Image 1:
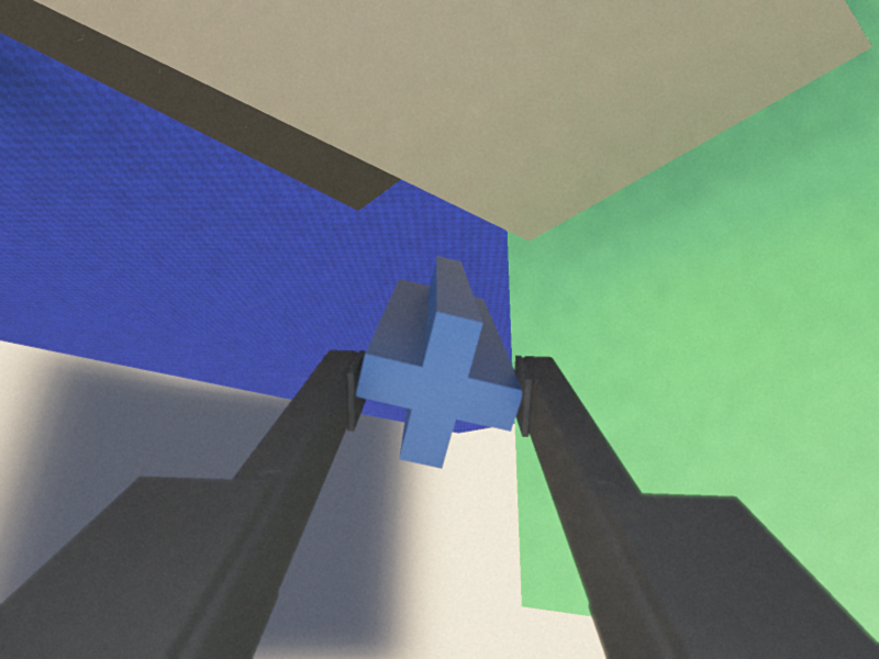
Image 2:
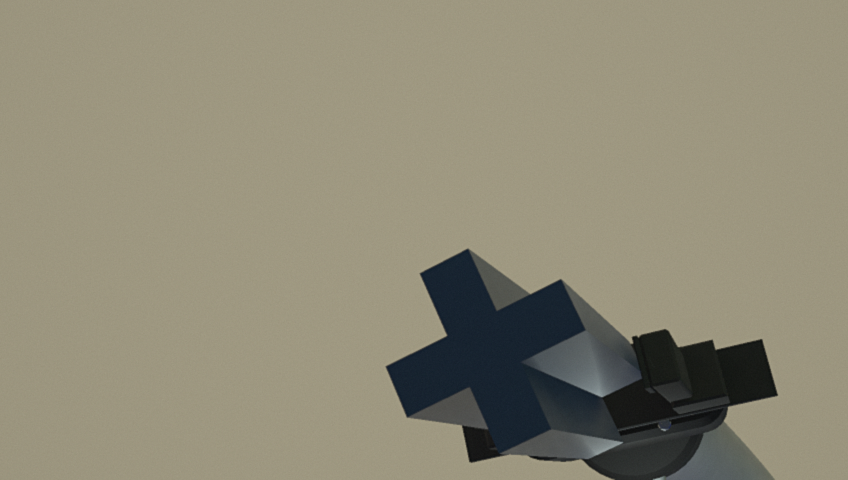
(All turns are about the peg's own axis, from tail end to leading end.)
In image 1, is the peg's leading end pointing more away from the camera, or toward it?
Away
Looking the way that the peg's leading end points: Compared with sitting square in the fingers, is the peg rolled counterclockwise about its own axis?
No
